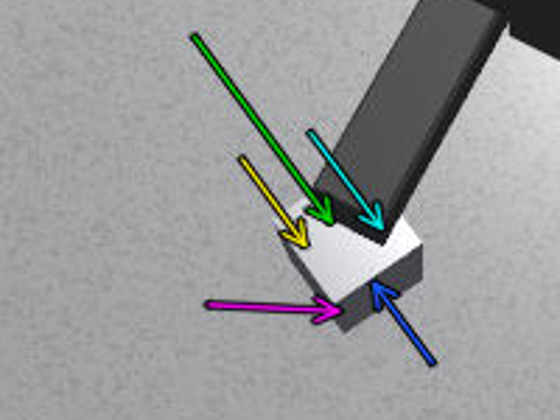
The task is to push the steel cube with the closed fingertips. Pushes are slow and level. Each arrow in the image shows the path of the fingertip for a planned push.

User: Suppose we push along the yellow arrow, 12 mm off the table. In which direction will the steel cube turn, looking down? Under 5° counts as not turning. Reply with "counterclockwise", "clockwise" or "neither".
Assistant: counterclockwise
